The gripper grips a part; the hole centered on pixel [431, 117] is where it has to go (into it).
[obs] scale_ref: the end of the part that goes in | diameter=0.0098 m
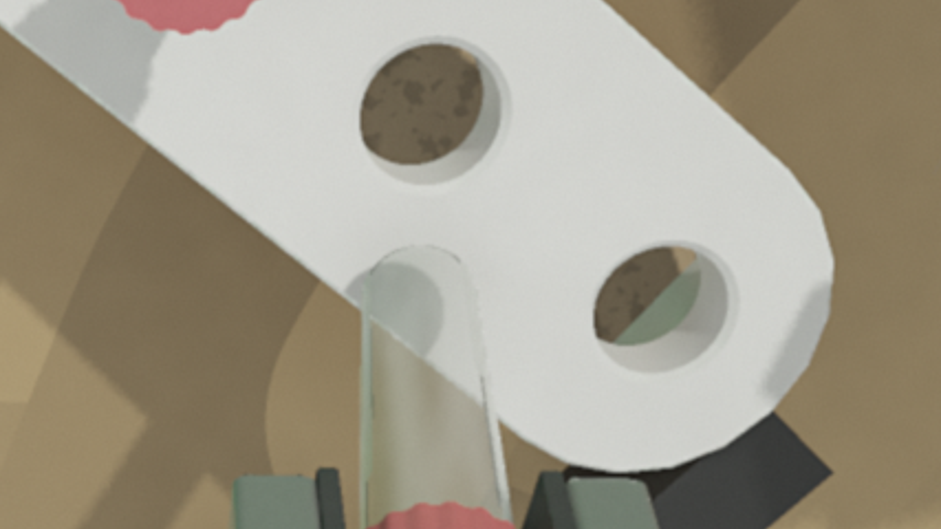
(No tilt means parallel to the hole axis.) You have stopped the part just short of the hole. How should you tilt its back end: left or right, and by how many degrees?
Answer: Right, 8°
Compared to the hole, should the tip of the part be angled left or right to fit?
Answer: Left.
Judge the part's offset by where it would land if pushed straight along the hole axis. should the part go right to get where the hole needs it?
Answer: yes
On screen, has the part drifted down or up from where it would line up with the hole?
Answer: Down
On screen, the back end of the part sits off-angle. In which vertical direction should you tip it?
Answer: Up
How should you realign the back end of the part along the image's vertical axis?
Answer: Tilt it up
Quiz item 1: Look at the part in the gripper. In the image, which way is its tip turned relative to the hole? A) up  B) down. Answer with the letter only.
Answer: A
